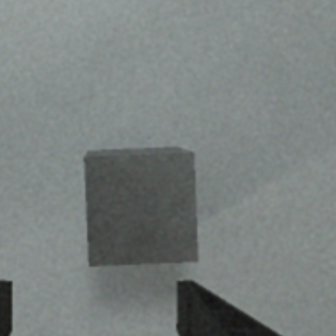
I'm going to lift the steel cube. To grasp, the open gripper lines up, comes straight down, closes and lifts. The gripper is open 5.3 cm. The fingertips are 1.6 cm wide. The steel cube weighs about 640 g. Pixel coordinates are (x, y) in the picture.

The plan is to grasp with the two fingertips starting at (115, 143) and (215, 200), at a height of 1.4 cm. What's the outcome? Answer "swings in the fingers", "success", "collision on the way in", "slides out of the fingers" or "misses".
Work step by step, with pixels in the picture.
Way in: a finger hits the steel cube at (104, 161).
Answer: collision on the way in
